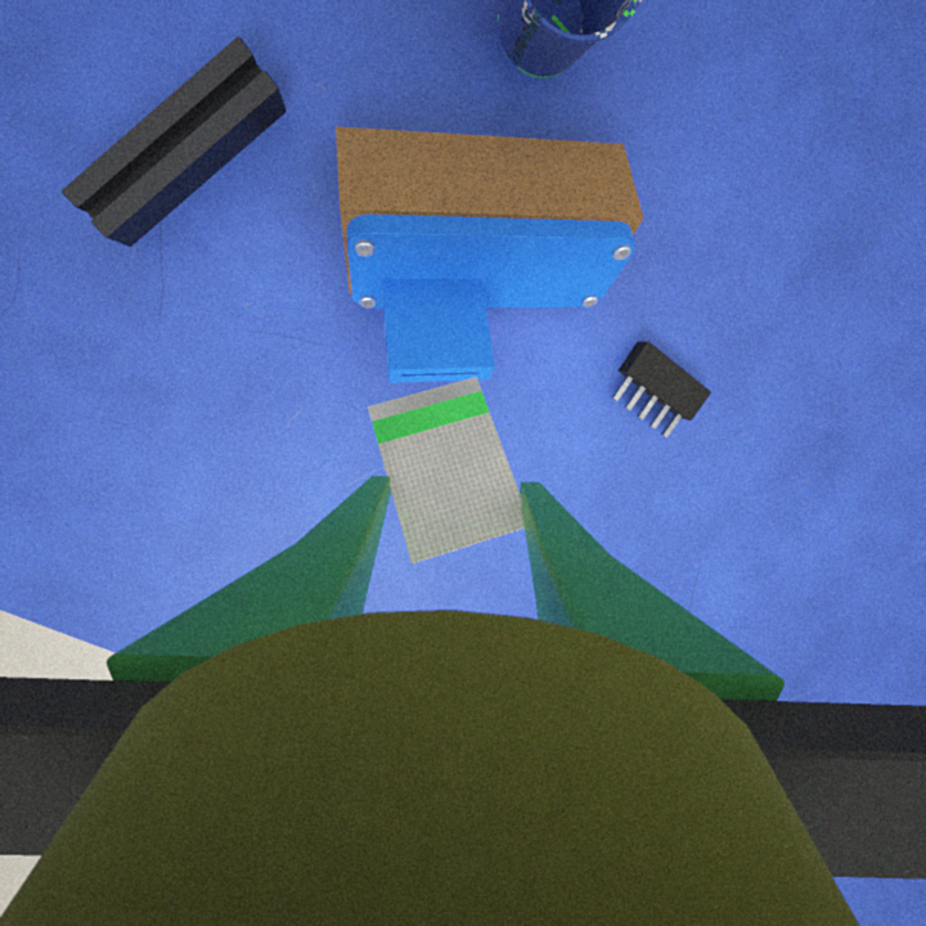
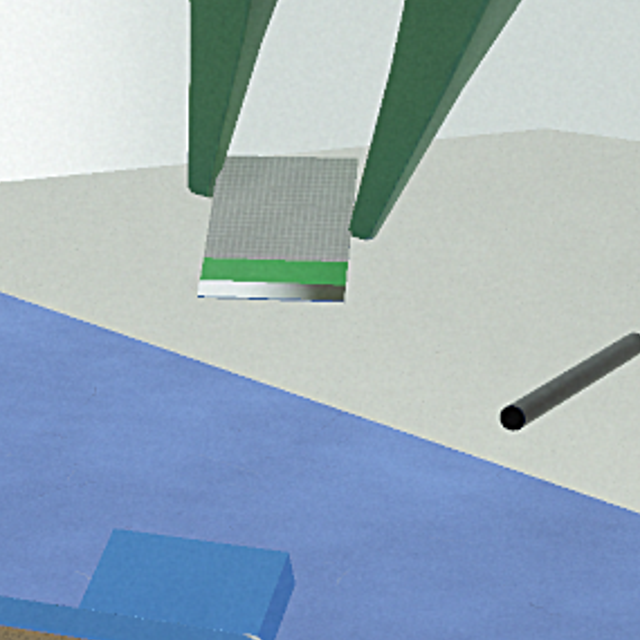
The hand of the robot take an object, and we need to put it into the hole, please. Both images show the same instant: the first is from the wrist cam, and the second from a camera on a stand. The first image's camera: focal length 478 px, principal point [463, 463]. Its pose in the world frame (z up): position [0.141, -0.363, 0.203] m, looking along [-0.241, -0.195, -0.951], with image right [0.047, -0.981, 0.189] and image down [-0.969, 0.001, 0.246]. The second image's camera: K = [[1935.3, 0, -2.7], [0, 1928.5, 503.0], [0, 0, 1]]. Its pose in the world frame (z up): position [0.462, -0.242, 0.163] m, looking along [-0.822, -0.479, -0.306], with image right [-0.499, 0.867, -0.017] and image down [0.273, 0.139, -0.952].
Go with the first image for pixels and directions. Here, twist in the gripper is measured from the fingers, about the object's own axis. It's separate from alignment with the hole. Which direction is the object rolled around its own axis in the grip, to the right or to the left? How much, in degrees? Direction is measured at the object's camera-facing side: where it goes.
1 deg left

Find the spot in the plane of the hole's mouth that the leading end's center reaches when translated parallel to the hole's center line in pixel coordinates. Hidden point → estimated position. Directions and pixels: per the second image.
[225, 403]

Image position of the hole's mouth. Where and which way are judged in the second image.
[203, 555]

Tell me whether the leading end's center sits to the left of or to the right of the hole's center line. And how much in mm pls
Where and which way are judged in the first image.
5.8 mm left

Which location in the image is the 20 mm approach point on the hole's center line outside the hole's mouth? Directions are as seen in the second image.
[233, 482]

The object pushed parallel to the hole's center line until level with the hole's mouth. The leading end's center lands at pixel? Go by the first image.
[413, 294]

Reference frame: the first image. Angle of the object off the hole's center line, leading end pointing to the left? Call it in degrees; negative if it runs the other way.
11

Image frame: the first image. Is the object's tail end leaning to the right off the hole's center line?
yes

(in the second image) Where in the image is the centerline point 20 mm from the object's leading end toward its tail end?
[280, 223]

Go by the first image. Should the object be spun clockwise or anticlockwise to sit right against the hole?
clockwise

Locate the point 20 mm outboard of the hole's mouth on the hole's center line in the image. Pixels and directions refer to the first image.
[447, 427]

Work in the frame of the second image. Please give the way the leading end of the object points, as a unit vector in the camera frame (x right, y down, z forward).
[-0.18, 0.79, -0.58]

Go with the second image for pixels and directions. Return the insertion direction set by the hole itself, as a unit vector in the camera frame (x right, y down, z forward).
[-0.37, 0.74, -0.57]

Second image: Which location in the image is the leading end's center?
[270, 299]

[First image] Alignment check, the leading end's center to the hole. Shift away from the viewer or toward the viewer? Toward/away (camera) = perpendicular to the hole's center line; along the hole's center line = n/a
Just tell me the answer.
away

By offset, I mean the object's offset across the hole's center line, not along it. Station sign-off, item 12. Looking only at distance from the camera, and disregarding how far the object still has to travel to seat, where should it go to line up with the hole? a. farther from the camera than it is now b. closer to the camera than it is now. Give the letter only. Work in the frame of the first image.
a

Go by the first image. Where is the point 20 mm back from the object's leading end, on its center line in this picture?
[447, 466]

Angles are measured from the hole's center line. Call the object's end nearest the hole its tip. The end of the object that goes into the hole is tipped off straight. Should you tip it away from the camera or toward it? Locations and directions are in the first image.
toward

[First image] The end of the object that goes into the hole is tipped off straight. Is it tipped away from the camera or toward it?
away

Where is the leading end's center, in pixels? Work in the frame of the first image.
[422, 391]

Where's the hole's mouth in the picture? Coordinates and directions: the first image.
[441, 374]
